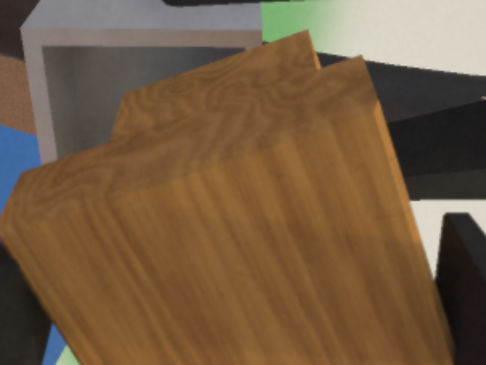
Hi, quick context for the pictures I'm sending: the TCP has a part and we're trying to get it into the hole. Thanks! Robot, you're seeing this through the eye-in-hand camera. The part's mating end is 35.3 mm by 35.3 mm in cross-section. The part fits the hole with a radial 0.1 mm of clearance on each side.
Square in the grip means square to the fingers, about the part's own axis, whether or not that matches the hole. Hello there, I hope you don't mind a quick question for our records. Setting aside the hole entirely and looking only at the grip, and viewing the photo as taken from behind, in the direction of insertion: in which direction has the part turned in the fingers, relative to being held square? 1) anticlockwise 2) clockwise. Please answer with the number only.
1
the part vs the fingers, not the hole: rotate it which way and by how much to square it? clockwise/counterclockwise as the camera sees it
clockwise, 20°
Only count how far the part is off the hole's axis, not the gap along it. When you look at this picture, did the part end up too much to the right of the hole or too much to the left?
right
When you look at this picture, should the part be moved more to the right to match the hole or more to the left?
left
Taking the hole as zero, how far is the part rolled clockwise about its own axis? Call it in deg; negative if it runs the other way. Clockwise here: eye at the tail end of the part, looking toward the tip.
-20
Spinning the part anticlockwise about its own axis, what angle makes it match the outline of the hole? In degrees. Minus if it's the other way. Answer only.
-20
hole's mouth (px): (151, 138)
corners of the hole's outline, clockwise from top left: (41, 45), (245, 47), (247, 220), (66, 221)
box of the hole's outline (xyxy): [41, 45, 247, 221]
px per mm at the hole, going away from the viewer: 4.8
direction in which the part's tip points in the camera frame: [-0.07, -0.53, 0.84]
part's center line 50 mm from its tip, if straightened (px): (251, 298)
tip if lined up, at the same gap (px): (151, 139)
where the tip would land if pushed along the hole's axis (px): (249, 145)
